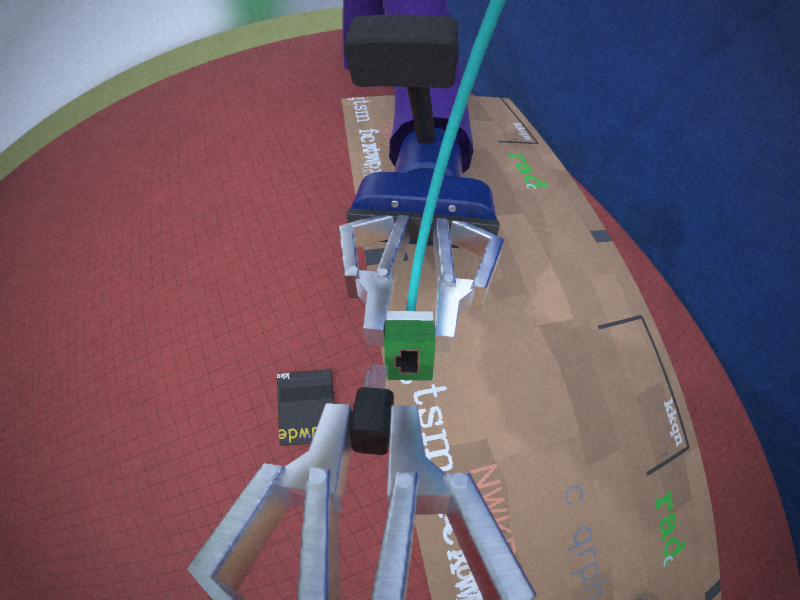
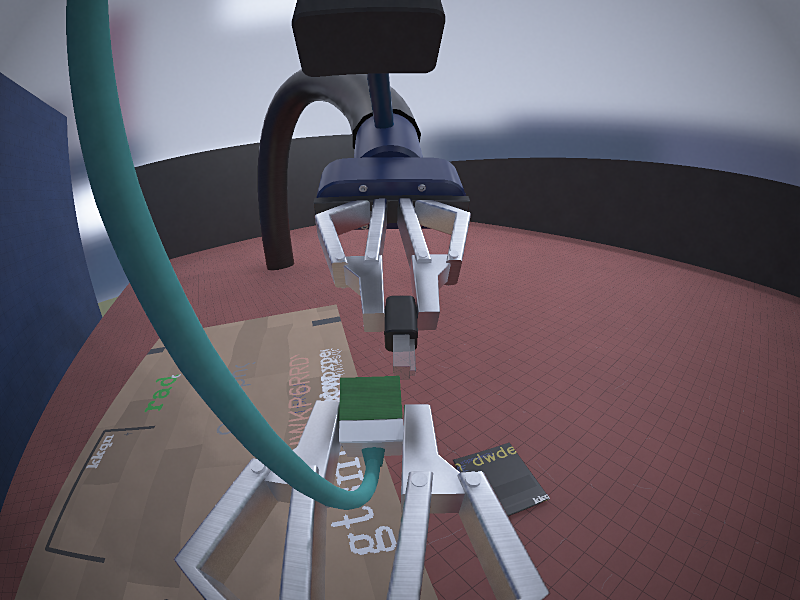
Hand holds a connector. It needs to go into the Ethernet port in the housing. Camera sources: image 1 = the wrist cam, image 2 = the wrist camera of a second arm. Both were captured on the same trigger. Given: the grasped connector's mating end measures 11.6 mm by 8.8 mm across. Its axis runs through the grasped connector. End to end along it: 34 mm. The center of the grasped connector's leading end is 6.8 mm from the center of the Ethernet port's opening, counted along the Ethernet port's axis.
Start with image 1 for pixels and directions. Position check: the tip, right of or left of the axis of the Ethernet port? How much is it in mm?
12 mm left
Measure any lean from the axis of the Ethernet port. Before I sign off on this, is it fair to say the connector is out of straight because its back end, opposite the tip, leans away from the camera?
Yes
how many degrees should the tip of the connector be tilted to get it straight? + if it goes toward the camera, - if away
-2°
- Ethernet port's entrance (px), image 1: (409, 361)
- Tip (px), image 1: (380, 374)
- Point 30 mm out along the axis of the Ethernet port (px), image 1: (409, 415)
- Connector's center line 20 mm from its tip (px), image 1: (374, 411)
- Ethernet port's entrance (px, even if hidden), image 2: (371, 389)
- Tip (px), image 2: (401, 373)
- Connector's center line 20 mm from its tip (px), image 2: (400, 332)
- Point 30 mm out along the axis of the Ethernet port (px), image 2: (370, 324)
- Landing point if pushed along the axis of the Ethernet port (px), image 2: (402, 389)
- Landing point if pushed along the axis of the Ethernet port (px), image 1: (381, 363)
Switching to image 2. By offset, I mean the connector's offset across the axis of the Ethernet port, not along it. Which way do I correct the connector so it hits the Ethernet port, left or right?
left
